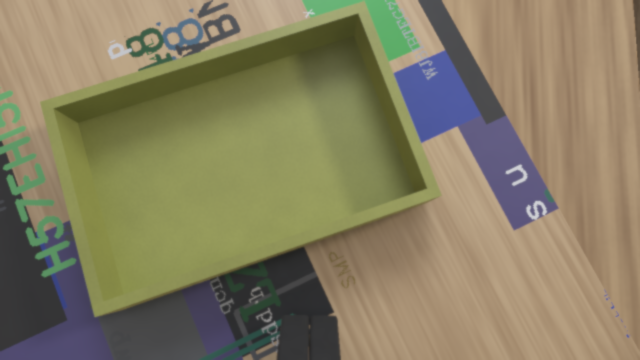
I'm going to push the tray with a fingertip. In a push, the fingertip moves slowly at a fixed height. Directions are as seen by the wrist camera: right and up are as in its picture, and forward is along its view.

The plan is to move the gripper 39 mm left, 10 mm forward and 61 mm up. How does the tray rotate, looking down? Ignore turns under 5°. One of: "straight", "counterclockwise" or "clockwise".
clockwise

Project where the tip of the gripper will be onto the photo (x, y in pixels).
(211, 164)

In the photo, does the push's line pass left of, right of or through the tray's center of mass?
Left of it
